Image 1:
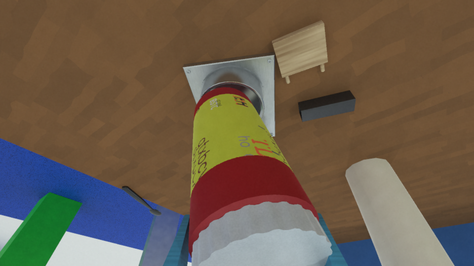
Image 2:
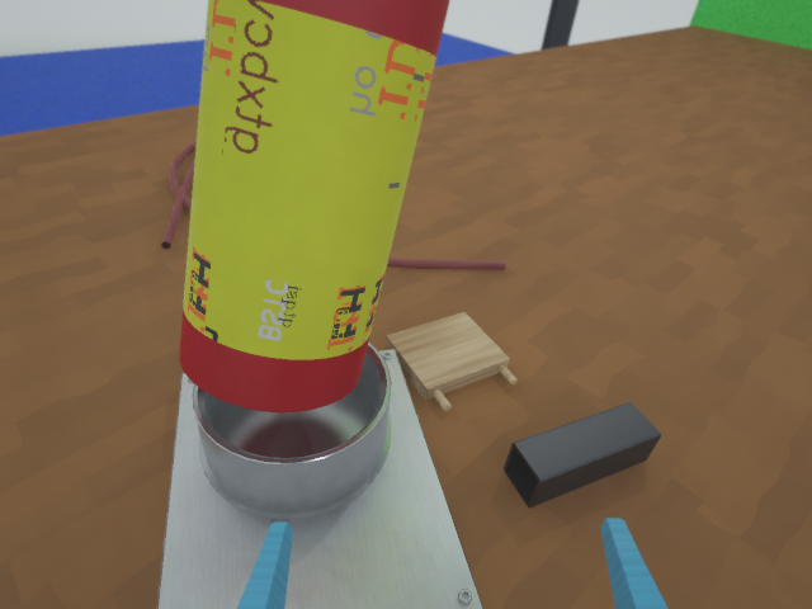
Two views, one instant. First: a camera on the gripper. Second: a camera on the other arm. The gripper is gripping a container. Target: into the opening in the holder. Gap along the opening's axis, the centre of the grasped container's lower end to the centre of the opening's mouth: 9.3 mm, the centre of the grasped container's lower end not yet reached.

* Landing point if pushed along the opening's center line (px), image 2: (275, 380)
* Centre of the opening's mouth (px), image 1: (231, 110)
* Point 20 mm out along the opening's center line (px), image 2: (292, 342)
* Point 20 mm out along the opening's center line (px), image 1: (230, 122)
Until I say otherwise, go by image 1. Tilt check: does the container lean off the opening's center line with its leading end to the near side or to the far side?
Far side
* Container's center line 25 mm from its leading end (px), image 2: (283, 303)
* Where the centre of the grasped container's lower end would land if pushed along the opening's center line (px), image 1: (224, 110)
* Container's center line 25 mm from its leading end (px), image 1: (227, 126)
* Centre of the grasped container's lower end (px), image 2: (273, 362)
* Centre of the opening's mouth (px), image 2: (295, 380)
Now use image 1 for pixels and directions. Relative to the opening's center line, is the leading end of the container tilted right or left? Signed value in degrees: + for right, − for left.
-9
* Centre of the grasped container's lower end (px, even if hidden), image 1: (224, 115)
